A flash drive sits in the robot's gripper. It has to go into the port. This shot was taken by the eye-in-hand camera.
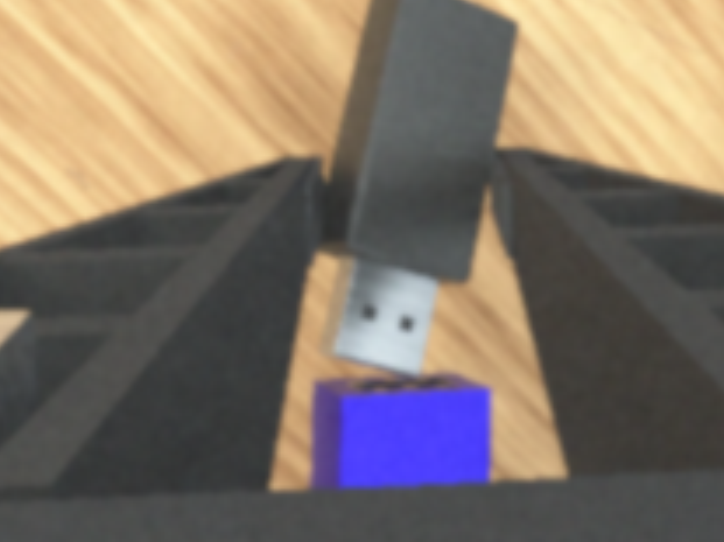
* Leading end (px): (369, 365)
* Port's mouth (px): (401, 384)
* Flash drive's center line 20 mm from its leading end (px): (403, 205)
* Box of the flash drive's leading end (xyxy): [316, 353, 420, 377]
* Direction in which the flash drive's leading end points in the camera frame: [-0.20, 0.94, -0.26]
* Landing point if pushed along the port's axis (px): (368, 394)
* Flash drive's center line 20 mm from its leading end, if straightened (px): (372, 198)

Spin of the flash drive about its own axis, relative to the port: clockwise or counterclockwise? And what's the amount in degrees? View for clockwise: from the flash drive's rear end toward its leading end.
7° counterclockwise

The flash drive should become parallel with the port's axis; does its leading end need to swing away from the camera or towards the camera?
Away

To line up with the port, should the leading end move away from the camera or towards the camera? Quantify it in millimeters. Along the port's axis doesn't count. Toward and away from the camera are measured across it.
Hard to tell from this view: probably between 4.0 mm away and 15.0 mm away. A closer look or another angle would help.

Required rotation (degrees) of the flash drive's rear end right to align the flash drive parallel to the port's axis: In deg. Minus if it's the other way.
-11

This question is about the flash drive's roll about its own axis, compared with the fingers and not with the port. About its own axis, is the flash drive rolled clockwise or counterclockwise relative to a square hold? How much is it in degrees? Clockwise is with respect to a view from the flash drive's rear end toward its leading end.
31° counterclockwise
